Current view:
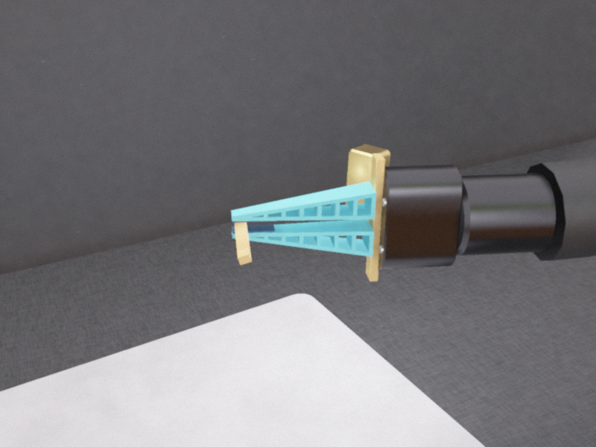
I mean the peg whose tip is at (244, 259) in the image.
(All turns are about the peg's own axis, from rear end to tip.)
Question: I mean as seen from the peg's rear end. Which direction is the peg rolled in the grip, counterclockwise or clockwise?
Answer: clockwise
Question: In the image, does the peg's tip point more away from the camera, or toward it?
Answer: toward
